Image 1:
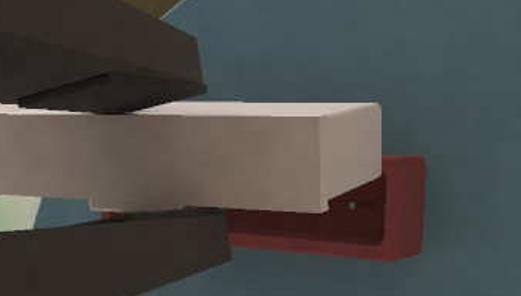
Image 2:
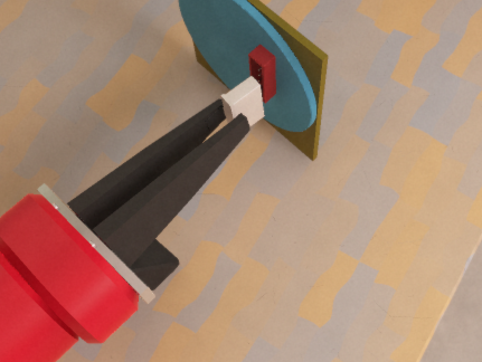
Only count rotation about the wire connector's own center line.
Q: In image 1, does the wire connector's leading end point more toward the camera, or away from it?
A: away
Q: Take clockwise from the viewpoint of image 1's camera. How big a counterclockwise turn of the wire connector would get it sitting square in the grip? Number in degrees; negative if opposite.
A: 12.4
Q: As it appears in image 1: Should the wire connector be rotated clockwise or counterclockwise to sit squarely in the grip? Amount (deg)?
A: counterclockwise, 12.4 deg
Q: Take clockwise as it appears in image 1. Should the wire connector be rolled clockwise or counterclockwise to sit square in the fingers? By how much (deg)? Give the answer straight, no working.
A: counterclockwise, 12.4 deg
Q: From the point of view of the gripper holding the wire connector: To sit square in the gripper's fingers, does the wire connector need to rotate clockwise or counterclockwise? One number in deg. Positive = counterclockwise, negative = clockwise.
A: 12.4
